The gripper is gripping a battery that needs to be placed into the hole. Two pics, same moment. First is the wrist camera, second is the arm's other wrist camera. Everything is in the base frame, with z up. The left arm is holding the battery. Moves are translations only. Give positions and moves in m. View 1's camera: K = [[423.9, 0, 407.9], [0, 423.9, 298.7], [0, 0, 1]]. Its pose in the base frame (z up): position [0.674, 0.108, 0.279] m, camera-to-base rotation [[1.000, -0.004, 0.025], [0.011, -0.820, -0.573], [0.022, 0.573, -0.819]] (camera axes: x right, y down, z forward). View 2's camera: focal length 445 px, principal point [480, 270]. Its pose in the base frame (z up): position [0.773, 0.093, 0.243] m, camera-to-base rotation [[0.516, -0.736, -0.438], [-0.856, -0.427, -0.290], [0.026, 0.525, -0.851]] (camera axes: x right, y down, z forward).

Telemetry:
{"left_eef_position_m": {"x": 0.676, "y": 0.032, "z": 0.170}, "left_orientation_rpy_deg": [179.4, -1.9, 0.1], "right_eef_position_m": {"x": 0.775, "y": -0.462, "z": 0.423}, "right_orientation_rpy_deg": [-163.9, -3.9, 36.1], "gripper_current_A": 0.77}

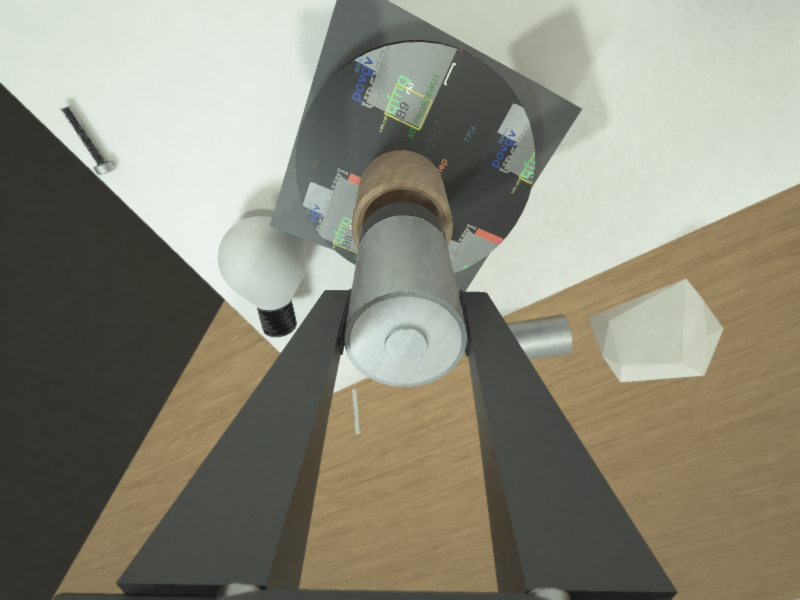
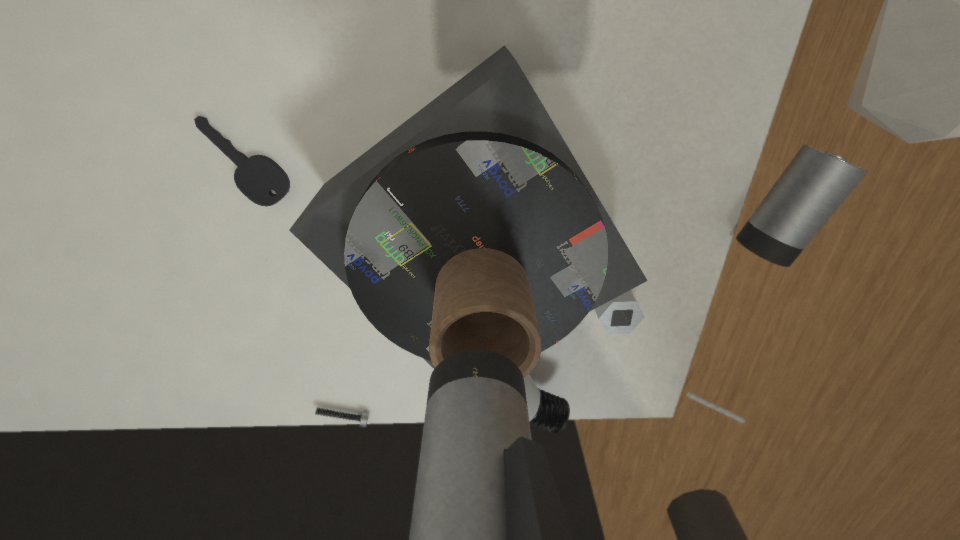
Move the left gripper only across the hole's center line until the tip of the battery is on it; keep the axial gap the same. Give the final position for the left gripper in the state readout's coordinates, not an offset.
{"x": 0.676, "y": 0.028, "z": 0.170}
